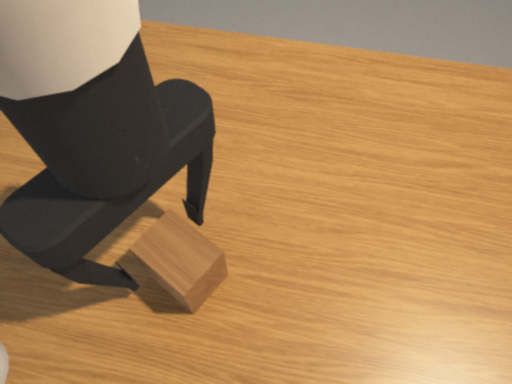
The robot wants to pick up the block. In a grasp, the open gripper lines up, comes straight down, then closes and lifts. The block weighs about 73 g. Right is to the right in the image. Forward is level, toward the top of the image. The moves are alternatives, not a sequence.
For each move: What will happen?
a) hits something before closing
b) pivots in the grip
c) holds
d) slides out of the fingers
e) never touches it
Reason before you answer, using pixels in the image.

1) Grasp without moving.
Open fingertips: [133, 280] and [193, 222]
Their height above the table: 20 mm
Way in: clear.
The fingers overlap it by 34 mm from their tips.
Width at the pads: 41 mm
Once gripped, the pads press on it head-on.
Weight: about 73 g
Center of mass: [182, 262], 23 mm horizontally from the middle of where it's gripped
The pads can hold that.
Answer: c

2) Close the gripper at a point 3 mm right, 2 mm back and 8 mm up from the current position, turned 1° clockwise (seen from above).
Open fingertips: [134, 280] and [196, 220]
Their height above the table: 28 mm
Way in: clear.
The fingers overlap it by 26 mm from their tips.
Width at the pads: 41 mm
Once gripped, the pads press on it head-on.
Weight: about 73 g
Center of mass: [182, 262], 17 mm horizontally from the middle of where it's gripped
The pads can hold that.
Answer: c

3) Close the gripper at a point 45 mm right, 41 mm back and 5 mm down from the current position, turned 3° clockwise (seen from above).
Open fingertips: [185, 335] and [247, 272]
Their height above the table: 14 mm
Way in: clear.
Between the pads: nothing. They close 4 mm to the side of it.
Answer: e

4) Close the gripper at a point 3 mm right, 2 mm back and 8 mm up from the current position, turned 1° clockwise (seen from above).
Open fingertips: [134, 280] and [195, 220]
Their height above the table: 28 mm
Way in: clear.
The fingers overlap it by 25 mm from their tips.
Width at the pads: 41 mm
Once gripped, the pads press on it head-on.
Weight: about 73 g
Center of mass: [182, 262], 17 mm horizontally from the middle of where it's gripped
The pads can hold that.
Answer: c

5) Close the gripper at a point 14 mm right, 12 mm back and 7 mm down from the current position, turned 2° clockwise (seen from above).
Open fingertips: [150, 297] and [211, 239]
Their height above the table: 13 mm
Way in: clear.
The fingers overlap it by 40 mm from their tips.
Width at the pads: 41 mm
Once gripped, the pads press on it head-on.
Weight: about 73 g
Center of mass: [182, 262], 3 mm horizontally from the middle of where it's gripped
The pads can hold that.
Answer: c
